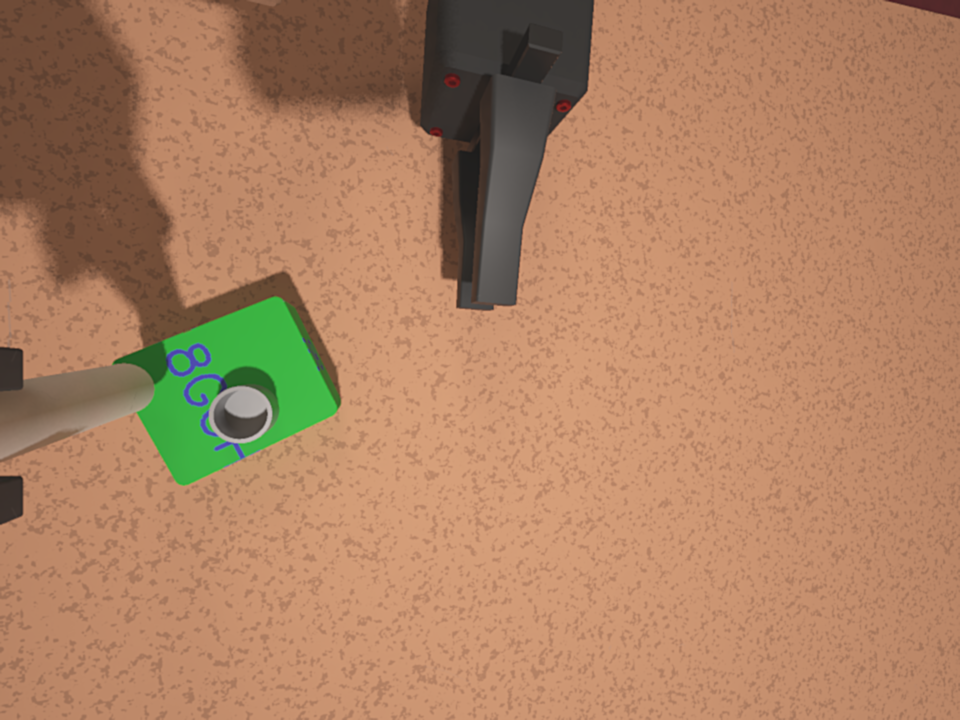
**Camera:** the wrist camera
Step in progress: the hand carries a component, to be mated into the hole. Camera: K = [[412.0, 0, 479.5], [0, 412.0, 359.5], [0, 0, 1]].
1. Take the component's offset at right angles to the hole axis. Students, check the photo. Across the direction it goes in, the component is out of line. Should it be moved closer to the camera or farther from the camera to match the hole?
Closer
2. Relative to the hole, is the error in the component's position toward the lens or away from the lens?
Away from the lens
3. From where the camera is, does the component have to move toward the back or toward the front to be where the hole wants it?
front
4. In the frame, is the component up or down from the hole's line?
It's up from the line in the frame.
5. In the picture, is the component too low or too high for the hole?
It's too high in the picture.
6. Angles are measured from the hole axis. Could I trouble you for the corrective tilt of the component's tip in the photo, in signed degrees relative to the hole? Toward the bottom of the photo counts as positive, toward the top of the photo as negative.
+5°
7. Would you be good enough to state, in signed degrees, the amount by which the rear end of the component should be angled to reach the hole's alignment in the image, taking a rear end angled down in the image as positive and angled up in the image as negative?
-5°
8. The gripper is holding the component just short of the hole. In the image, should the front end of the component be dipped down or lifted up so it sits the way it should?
down
